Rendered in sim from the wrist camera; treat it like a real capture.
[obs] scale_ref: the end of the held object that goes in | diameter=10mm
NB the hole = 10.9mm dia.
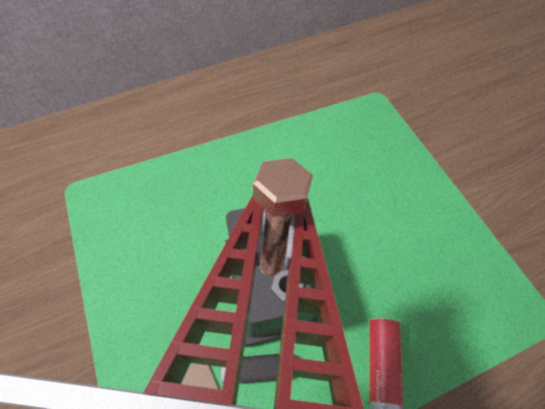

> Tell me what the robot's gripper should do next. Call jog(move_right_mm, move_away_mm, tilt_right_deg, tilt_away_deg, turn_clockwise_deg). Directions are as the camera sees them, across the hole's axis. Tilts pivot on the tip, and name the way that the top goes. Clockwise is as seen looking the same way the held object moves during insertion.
jog(9.8, 13.3, -1, -7, 0)
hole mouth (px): (287, 284)
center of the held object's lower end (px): (270, 265)
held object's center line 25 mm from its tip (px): (275, 233)
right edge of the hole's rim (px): (297, 286)
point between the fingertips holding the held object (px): (280, 203)
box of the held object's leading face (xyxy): [259, 254, 282, 276]
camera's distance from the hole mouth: 21.3 cm
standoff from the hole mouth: 63 mm
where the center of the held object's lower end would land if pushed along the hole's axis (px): (266, 303)
